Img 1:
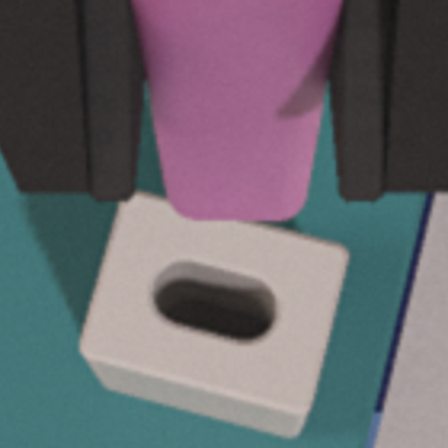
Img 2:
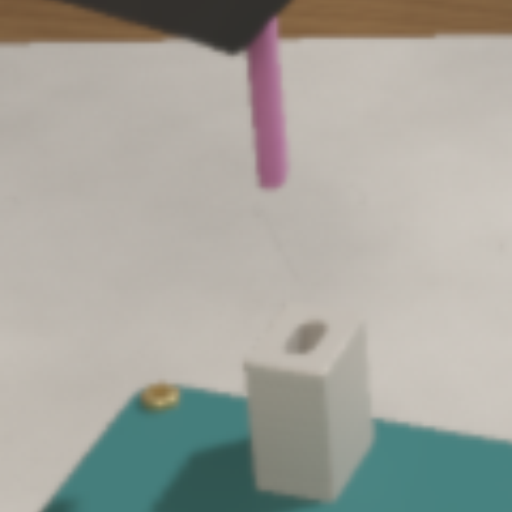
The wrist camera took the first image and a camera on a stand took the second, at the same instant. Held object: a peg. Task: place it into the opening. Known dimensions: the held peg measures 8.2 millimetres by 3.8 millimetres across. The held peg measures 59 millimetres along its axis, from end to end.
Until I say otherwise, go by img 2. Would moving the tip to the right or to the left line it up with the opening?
right

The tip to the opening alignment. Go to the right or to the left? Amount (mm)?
right, 2.3 mm

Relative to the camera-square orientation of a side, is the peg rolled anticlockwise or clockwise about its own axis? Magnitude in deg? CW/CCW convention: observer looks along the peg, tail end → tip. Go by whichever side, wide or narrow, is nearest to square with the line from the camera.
Hard to tell from this view: probably between 14 degrees clockwise and 18 degrees anticlockwise. I'd look again from closer, or from another side.

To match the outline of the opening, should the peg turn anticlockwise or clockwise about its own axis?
clockwise

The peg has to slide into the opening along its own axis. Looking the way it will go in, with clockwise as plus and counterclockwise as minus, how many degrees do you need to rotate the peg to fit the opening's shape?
+15°

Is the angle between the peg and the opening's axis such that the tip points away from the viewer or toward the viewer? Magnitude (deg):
0 degrees

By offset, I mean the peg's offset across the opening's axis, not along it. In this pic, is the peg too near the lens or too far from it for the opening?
Too far
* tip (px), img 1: [236, 188]
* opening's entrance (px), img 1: [214, 299]
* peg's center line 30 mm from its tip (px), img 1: [236, 41]
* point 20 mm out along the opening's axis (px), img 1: [210, 250]
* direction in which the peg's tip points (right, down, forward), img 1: [0.00, 0.27, 0.96]
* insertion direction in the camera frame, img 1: [0.00, 0.27, 0.96]
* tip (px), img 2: [273, 175]
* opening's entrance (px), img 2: [304, 336]
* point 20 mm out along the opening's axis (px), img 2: [294, 215]
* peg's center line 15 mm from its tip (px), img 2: [265, 78]
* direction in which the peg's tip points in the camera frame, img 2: [0.06, 0.85, 0.53]
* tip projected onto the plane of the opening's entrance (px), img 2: [287, 330]
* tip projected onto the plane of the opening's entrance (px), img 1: [236, 262]

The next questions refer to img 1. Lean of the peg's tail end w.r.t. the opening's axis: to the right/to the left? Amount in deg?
0 degrees
